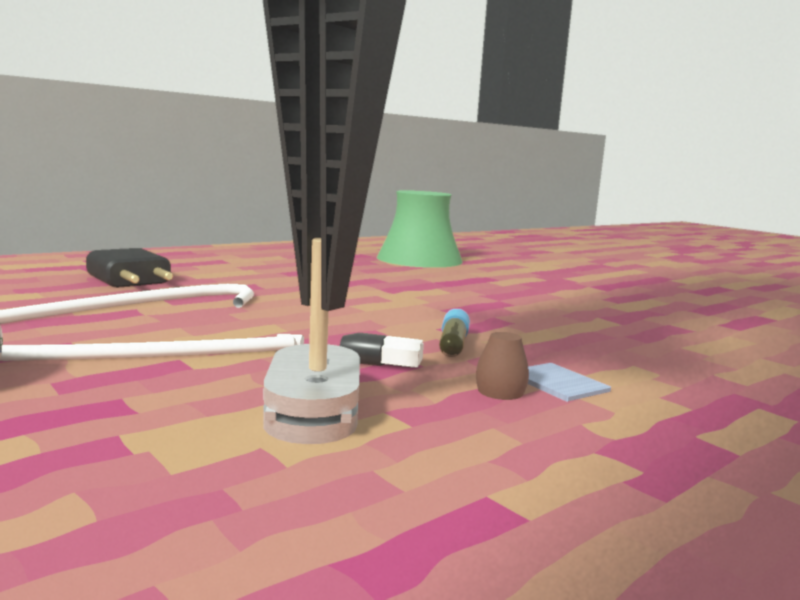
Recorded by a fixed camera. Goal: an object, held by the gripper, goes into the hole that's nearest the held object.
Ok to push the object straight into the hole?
Yes. It's lined up and straight, so push it straight in.
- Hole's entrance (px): [316, 378]
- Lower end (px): [317, 369]
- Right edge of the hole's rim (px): [326, 378]
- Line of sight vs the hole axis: 70 degrees
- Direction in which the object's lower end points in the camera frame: [-0.06, 0.97, 0.23]
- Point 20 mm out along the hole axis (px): [318, 317]
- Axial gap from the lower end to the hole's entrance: 3.2 mm
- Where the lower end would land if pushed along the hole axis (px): [317, 378]
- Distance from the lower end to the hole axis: 0.2 mm
